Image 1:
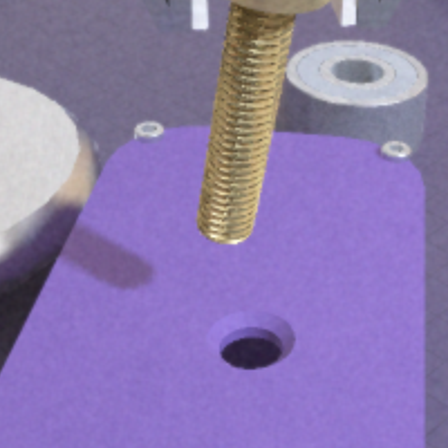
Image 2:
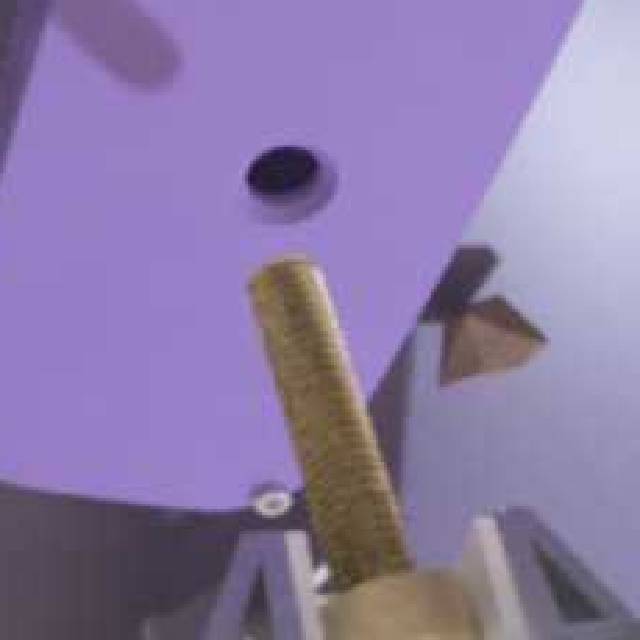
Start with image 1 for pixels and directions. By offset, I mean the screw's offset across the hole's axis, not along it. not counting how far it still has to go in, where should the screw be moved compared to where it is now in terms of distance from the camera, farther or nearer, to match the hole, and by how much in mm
nearer, 2 mm
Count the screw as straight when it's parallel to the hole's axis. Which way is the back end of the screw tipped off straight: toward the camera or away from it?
The back end is tipped toward the camera.
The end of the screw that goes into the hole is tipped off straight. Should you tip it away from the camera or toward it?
toward
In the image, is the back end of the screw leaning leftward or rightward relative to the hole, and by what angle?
Rightward, 8°
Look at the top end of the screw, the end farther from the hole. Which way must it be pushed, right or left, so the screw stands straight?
Left
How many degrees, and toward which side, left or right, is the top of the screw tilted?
8 degrees, right
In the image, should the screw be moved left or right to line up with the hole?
Right
